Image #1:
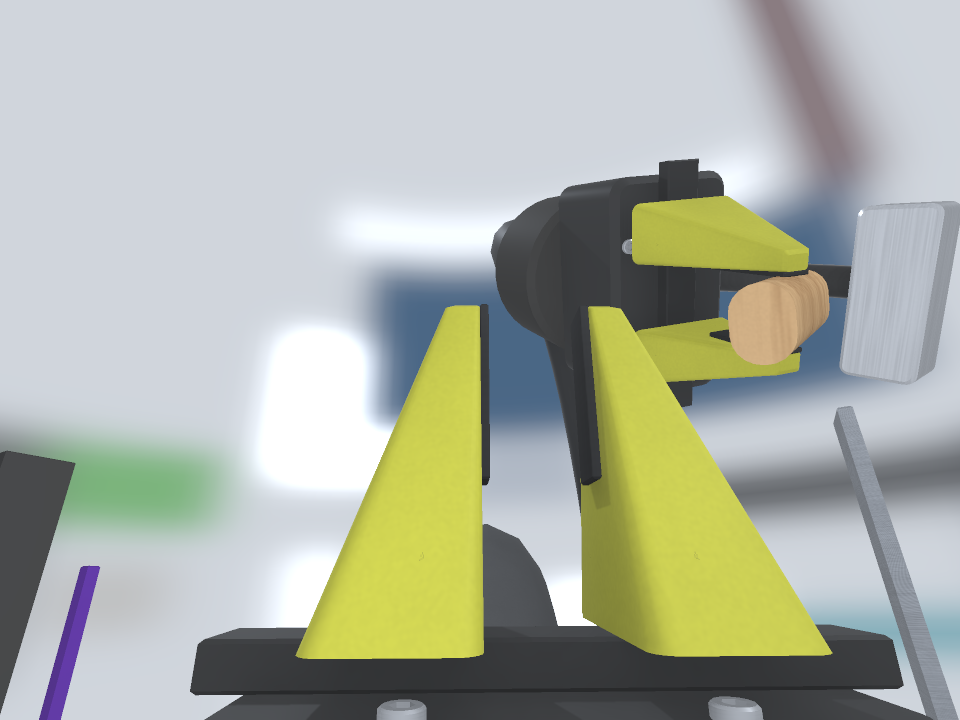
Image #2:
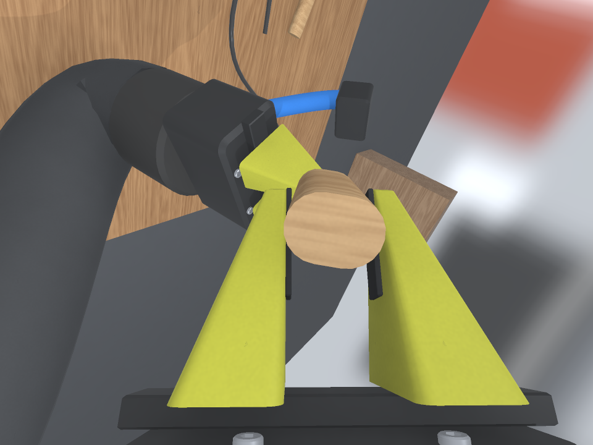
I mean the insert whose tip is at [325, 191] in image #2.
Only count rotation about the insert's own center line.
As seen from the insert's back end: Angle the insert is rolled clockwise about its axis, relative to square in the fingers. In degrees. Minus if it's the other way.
8.2
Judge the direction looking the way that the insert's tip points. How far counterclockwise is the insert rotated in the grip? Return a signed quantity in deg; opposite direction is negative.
-8.2
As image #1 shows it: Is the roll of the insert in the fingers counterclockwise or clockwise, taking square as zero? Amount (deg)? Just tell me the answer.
counterclockwise, 8.2°
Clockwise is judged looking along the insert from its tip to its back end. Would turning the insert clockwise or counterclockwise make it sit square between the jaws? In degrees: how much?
clockwise, 8.2°
